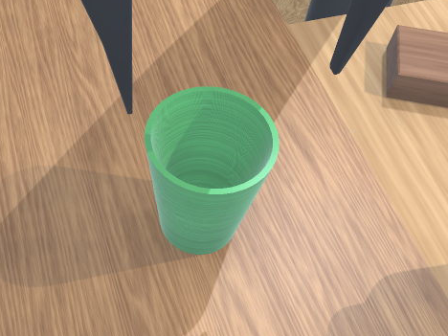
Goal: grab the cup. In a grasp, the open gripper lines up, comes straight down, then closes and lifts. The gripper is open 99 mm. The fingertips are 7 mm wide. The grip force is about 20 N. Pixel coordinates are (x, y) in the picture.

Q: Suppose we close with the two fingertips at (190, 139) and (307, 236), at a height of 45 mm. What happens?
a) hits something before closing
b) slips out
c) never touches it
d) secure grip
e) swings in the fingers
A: a
